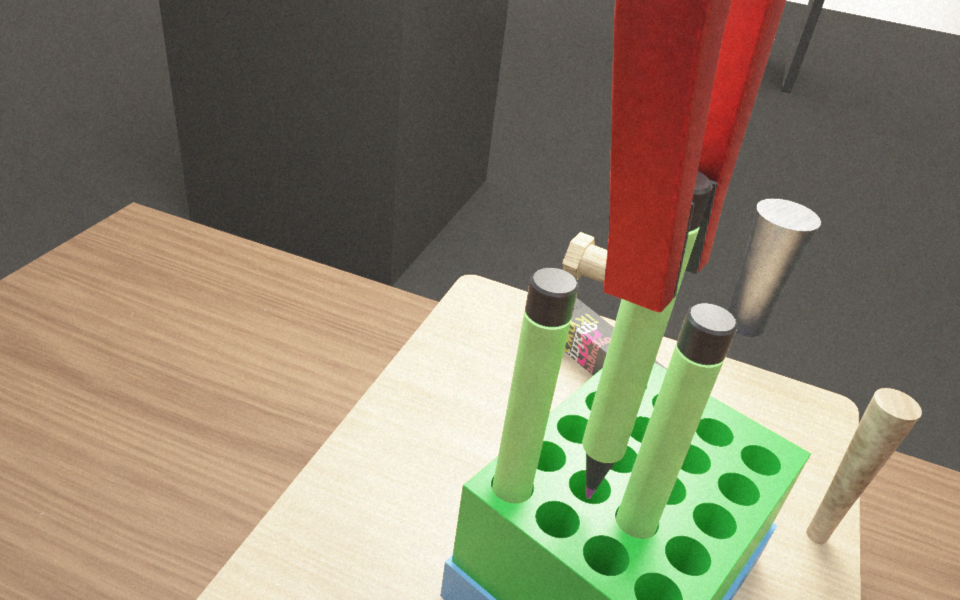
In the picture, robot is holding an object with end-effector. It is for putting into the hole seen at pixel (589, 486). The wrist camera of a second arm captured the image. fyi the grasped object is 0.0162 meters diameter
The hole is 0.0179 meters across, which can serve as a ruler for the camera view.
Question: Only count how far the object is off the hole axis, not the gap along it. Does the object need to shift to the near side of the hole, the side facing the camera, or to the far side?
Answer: far

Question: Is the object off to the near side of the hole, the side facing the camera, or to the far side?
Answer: near

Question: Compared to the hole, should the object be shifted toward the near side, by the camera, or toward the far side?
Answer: Toward the far side, 10.5 mm.
